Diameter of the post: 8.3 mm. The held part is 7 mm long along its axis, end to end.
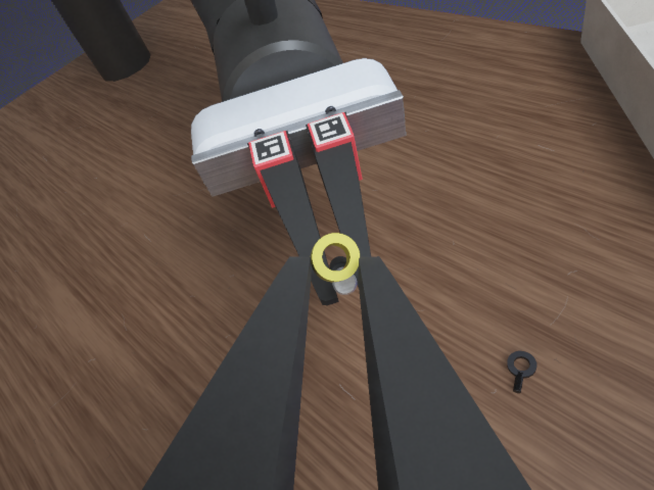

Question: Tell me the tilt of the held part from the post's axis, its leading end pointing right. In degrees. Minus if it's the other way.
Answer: -9

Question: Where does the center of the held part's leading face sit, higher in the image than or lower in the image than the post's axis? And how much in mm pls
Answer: higher, 8.2 mm

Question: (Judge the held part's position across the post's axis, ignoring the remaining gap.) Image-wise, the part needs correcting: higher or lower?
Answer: Lower

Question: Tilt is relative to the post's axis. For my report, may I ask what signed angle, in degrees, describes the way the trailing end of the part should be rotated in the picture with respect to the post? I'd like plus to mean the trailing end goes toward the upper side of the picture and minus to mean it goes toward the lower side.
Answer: -8°

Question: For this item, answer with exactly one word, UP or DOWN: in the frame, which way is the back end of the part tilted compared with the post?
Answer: UP

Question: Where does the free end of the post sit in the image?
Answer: (344, 283)

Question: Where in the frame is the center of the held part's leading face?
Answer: (333, 259)

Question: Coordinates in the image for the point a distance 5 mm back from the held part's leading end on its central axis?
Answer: (335, 257)

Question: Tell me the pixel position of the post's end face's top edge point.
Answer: (344, 272)

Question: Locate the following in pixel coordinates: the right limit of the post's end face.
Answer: (355, 283)

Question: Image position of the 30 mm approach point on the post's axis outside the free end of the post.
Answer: (347, 291)

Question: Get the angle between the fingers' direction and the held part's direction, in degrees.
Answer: 29°

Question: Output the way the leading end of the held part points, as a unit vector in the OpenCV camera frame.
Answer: [-0.14, 0.13, 0.98]

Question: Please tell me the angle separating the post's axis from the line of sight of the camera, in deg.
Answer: 5°

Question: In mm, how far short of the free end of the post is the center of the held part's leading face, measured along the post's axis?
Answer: Can't tell exactly from nearly end-on: probably 0 to 15 mm. A side view would help.

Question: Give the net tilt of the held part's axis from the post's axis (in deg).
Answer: 12°
